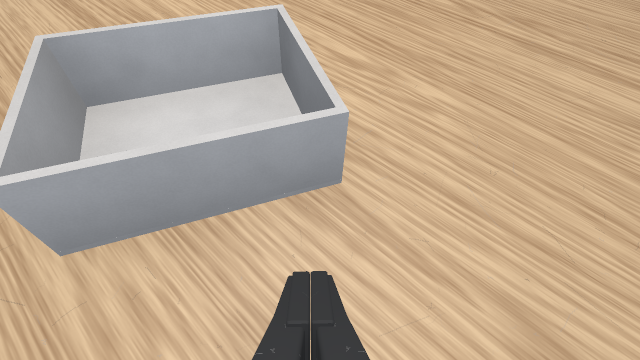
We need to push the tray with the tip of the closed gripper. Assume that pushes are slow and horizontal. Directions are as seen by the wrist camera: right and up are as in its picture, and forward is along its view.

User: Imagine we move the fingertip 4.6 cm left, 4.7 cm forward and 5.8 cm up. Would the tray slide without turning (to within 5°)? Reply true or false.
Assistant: true

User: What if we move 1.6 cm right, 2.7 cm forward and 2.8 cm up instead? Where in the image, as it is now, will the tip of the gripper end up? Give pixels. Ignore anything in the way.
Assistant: (352, 213)

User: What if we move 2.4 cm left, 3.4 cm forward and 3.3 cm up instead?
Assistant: (256, 201)
